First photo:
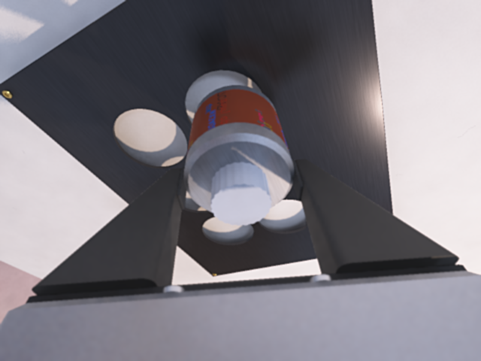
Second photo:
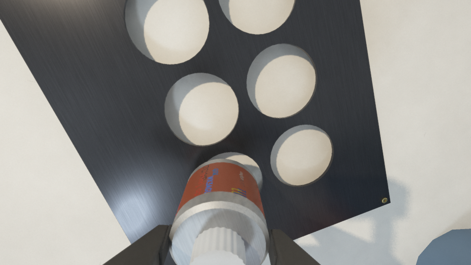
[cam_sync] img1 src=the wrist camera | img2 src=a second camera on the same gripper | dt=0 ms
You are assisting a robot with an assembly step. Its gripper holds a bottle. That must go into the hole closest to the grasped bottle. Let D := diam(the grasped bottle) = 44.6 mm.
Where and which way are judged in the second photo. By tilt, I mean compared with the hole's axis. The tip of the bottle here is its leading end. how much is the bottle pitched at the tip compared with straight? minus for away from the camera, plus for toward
+2°
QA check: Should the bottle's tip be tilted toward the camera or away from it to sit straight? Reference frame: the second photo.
The tip should be tilted 2° away from the camera.
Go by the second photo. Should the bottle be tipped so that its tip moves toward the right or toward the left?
Its tip should move toward the left.
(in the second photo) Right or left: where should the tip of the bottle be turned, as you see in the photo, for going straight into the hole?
left
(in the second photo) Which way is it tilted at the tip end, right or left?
right
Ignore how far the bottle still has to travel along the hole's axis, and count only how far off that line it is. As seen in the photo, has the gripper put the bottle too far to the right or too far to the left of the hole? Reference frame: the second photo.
It has put it too far to the left.
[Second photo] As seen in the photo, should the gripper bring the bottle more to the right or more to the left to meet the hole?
It should bring it more to the right.
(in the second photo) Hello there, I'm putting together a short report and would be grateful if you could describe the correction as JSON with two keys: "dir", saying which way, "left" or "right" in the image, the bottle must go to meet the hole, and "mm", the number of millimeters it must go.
{"dir": "right", "mm": 6}
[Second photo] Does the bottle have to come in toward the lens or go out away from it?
out
